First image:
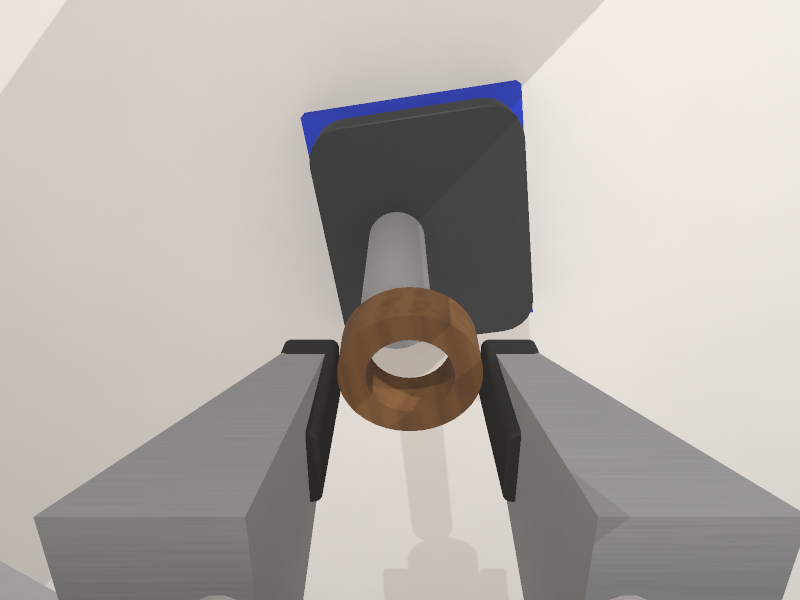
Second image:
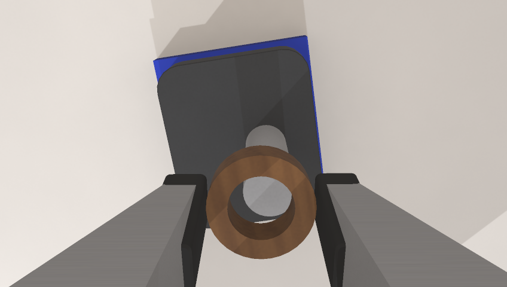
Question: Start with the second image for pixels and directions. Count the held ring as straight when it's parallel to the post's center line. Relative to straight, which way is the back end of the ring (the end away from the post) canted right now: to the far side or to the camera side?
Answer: Camera side
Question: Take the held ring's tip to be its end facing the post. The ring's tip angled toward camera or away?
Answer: away
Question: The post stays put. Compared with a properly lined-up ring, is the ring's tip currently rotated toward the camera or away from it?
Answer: The tip is rotated 3° away from the camera.
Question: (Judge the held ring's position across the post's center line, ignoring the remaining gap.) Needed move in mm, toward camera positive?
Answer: -2.5 mm
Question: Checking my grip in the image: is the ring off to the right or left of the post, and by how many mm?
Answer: Left, 2.6 mm
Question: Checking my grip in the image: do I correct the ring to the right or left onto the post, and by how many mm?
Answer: Right, 2.6 mm
